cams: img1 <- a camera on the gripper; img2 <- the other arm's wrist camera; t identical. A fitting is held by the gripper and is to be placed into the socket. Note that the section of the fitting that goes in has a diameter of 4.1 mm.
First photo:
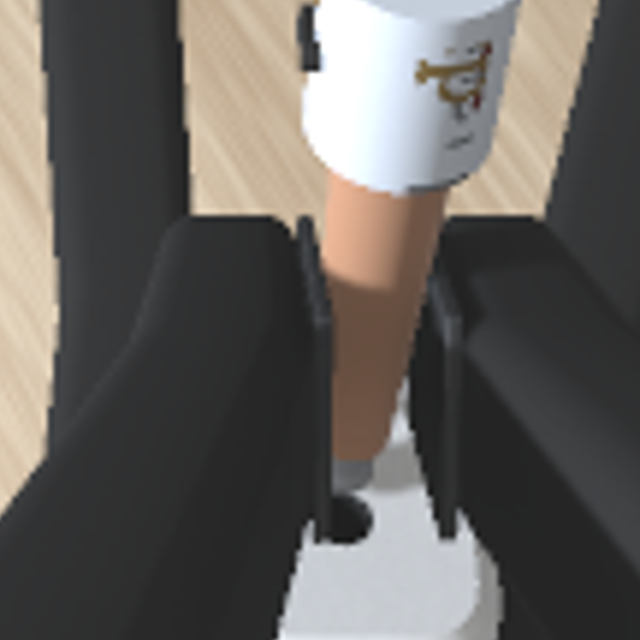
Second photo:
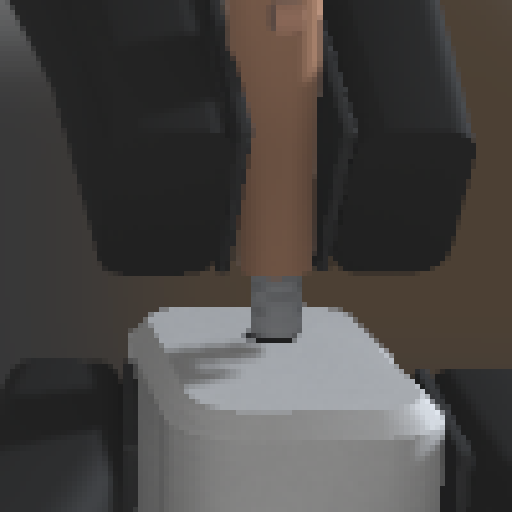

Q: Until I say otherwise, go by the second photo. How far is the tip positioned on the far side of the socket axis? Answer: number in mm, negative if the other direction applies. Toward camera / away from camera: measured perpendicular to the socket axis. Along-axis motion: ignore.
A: -3.0

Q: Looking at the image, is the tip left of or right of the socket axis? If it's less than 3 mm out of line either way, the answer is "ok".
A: ok
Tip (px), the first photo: [343, 471]
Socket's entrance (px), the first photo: [342, 519]
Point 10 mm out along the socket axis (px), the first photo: [350, 426]
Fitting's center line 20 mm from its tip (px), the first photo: [373, 281]
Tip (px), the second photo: [276, 332]
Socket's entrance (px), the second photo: [270, 336]
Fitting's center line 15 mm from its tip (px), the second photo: [275, 140]
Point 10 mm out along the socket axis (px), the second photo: [274, 212]
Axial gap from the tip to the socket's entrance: 1.2 mm
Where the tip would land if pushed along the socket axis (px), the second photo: [276, 346]
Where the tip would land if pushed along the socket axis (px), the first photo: [342, 482]
